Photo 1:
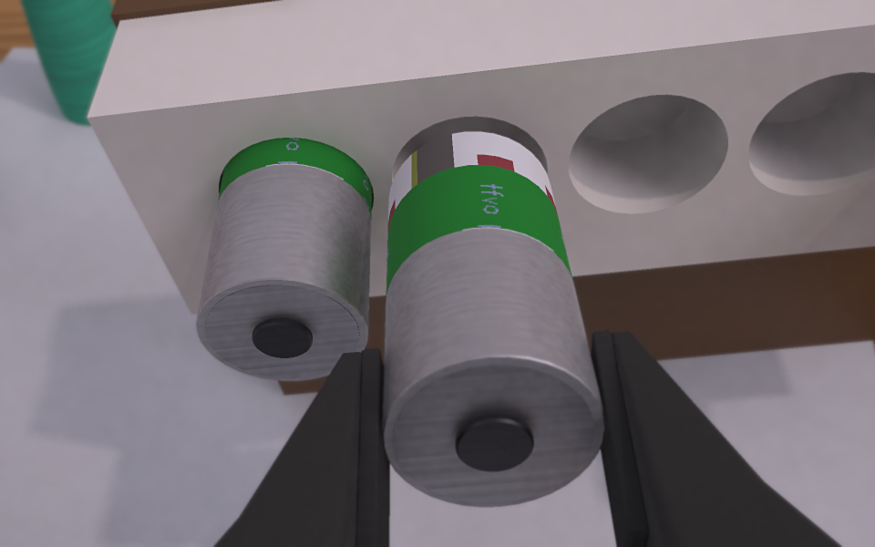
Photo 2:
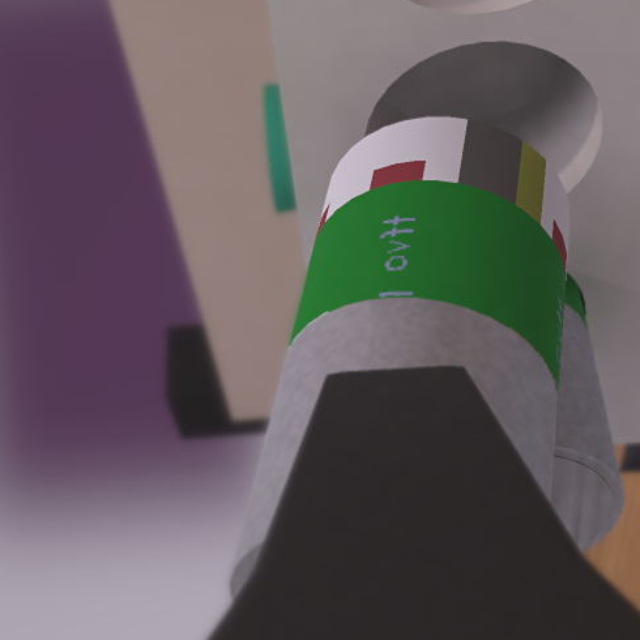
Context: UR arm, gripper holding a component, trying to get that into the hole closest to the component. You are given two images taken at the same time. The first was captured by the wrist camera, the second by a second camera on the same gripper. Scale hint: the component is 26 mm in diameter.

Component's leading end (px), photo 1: (470, 202)
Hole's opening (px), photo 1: (469, 177)
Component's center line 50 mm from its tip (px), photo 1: (494, 439)
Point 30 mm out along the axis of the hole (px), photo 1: (480, 314)
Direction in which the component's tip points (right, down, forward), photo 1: [-0.03, -0.61, 0.79]
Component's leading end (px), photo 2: (447, 212)
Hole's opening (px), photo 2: (482, 141)
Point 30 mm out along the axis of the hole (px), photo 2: (516, 339)
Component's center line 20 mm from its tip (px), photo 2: (425, 349)
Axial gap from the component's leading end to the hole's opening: 11 mm
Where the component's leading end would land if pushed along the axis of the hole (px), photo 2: (437, 146)
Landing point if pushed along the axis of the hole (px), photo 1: (466, 155)
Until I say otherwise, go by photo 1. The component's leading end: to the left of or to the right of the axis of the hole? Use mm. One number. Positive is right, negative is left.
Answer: 0
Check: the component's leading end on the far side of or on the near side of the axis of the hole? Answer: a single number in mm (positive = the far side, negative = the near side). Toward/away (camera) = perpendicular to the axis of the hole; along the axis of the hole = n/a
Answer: -5
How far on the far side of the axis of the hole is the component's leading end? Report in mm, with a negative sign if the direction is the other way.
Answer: -5
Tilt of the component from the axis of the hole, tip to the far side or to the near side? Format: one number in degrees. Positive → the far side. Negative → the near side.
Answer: 11
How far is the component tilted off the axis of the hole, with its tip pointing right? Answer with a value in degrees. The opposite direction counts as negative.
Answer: -1
